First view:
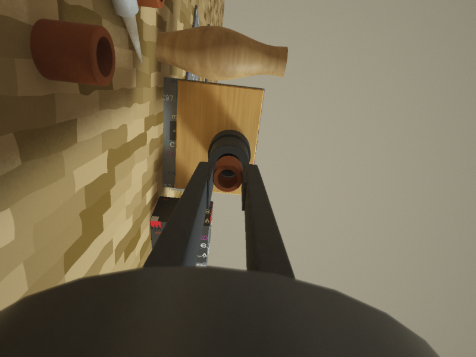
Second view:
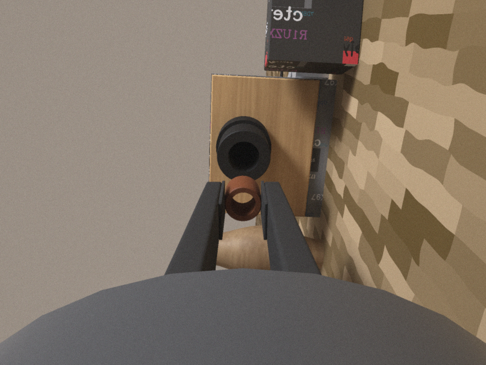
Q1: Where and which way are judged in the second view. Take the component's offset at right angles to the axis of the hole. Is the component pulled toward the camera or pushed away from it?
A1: pushed
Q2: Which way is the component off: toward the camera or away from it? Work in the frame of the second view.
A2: Away from the camera, 9.1 mm.
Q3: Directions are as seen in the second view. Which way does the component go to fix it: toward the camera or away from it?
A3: Toward the camera, 9.1 mm.
